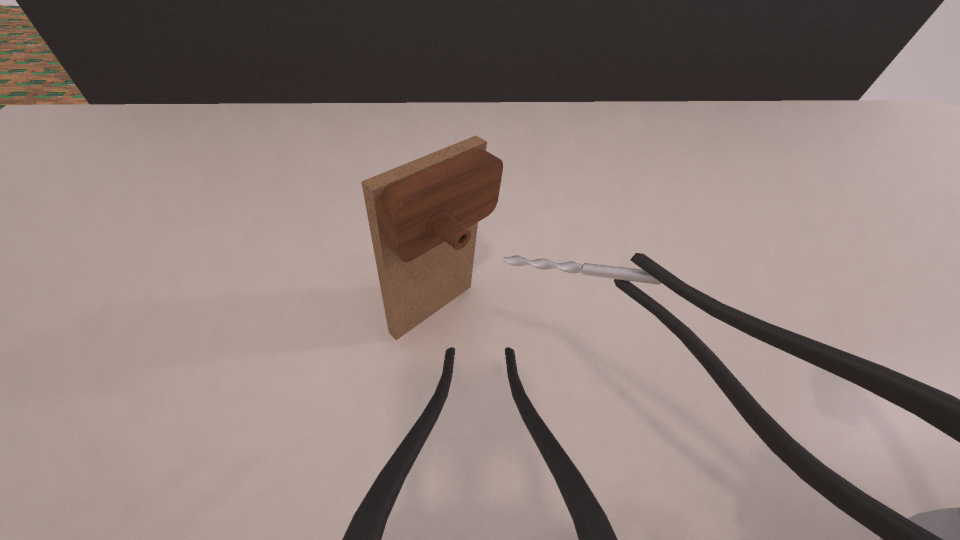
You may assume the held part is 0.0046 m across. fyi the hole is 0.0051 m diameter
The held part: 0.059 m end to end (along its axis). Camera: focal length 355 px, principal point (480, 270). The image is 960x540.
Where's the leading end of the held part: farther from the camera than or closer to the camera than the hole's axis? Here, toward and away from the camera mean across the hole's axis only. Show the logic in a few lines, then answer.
Leading end at (504, 259), hole at (462, 240)
Gap along the axis ≈ 23.8 mm
Pushed straight in, it lands at (465, 230)
Its miss has a component of 3.4 px closer to the camera
Scale that way ≈ 1.12 px/mm
Offset = 3.4 / 1.12 = 3.0 mm
=> Closer

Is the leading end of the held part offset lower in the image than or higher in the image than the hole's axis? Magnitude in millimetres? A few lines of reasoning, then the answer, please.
Leading end at (504, 259), hole at (462, 240)
Gap along the axis ≈ 23.8 mm
Pushed straight in, it lands at (465, 230)
Its miss has a component of 9.6 px up in the image
Scale that way ≈ 2.2 px/mm
Offset = 9.6 / 2.2 = 4.4 mm
=> 4.4 mm higher

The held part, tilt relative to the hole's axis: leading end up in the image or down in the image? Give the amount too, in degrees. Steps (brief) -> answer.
Leading end at (504, 259)
50 mm back along its center line: (631, 274)
If it were straight, that would be at (606, 335)
The difference has a component of 62.6 px up in the image
At about 2.81 px/mm, that's 62.6 / 2.81 = 22.3 mm
Its tail end leans asin(22.3 / 50) = 26° that way, so its leading end points down in the image
=> 26° down
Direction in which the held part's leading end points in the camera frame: [-0.86, -0.12, 0.49]
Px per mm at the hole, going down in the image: 2.2
